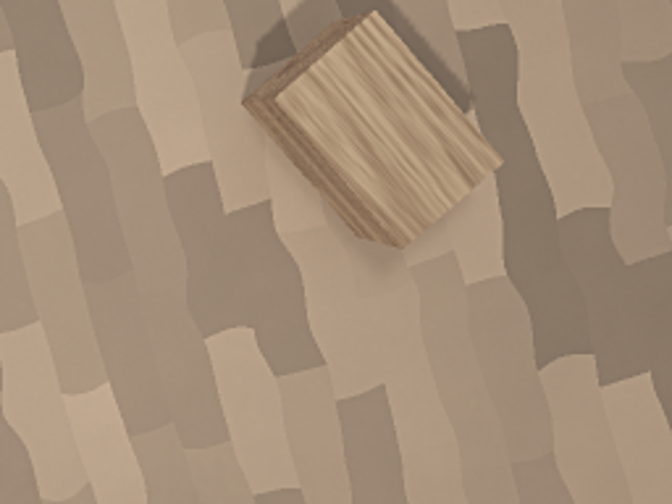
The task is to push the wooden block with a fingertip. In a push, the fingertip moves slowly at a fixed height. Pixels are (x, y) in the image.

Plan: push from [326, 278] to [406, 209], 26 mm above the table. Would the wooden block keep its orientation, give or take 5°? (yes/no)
no
